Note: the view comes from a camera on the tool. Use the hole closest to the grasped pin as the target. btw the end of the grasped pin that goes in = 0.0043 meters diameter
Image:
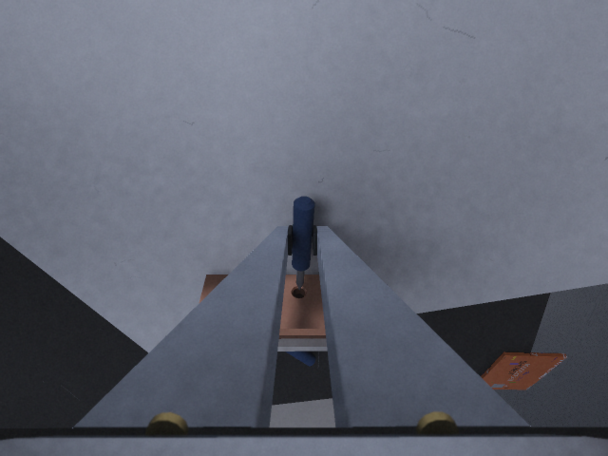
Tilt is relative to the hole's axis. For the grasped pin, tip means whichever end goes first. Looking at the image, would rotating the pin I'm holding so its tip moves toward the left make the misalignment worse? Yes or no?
Yes

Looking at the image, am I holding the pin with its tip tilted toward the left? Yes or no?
Yes
